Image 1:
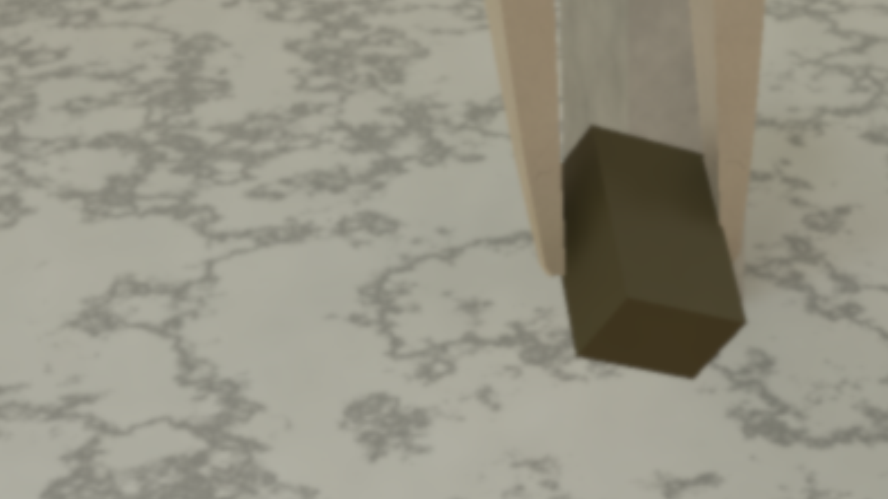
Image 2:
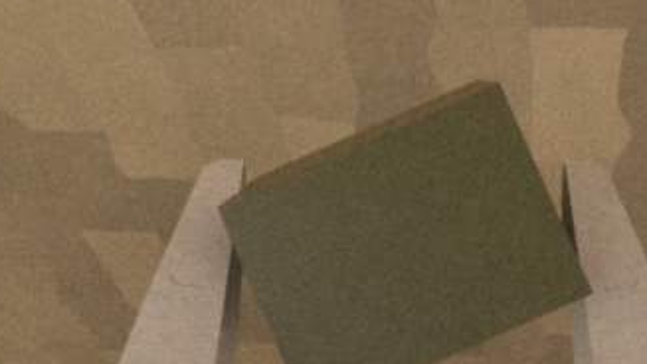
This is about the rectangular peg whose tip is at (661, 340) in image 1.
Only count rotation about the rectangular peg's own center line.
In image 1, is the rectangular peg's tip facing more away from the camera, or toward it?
toward
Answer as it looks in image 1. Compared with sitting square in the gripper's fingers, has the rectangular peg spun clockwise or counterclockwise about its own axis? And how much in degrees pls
23.8 deg clockwise
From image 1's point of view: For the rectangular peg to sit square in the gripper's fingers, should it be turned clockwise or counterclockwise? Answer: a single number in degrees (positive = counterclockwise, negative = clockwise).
+23.8
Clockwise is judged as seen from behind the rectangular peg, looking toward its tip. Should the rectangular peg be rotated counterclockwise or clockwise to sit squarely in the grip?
clockwise
